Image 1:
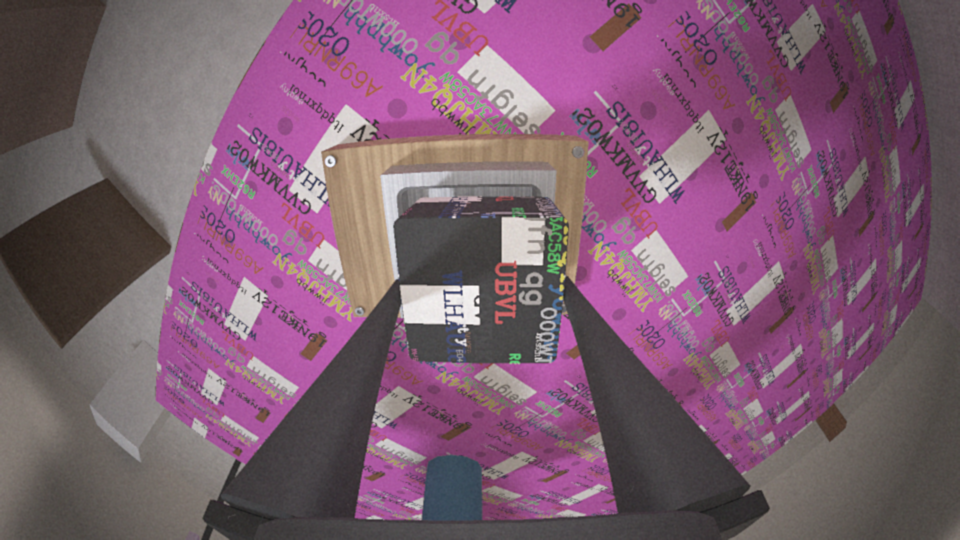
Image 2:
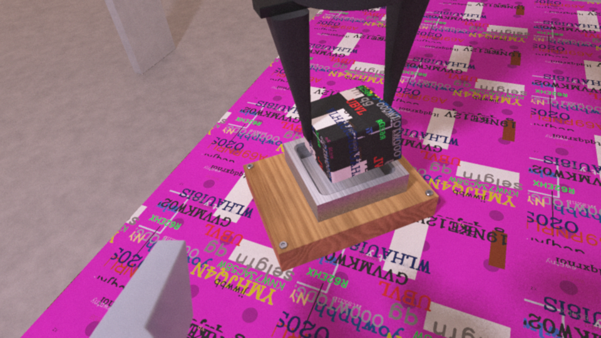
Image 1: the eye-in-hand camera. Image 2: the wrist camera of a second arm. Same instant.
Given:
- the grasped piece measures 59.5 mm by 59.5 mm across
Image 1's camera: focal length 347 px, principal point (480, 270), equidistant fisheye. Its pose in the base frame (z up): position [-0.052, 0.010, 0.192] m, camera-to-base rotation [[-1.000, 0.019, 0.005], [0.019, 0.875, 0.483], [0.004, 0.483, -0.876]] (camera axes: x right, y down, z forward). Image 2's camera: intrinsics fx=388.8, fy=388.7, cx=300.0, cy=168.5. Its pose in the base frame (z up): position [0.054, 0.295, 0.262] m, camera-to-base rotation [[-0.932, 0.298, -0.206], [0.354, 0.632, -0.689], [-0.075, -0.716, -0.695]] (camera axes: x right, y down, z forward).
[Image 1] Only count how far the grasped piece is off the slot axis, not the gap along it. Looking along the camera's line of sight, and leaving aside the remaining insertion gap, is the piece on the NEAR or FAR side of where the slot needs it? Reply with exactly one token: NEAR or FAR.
FAR
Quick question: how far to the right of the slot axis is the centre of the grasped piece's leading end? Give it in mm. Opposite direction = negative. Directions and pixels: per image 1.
7
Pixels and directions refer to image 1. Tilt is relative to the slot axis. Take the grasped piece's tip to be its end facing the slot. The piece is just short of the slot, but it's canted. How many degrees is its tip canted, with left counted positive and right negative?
-3.0°
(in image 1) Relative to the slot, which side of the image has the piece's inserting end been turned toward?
Right
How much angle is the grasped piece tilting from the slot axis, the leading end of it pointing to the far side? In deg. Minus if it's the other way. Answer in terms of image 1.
6.5
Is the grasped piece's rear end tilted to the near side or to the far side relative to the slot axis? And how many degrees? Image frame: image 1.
Near side, 6.5°
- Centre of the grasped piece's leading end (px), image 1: (484, 260)
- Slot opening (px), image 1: (470, 251)
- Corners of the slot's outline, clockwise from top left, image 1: (399, 191), (537, 187), (531, 303), (413, 305)
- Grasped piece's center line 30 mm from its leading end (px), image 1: (482, 288)
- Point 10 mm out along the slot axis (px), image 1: (469, 261)
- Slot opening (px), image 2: (342, 157)
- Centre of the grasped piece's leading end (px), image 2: (350, 150)
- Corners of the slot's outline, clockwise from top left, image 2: (294, 146), (359, 126), (394, 170), (322, 194)
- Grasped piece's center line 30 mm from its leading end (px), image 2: (347, 119)
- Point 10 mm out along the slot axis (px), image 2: (342, 148)
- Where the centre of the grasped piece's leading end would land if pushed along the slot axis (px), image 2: (350, 156)
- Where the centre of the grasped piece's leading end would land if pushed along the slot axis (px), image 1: (484, 254)
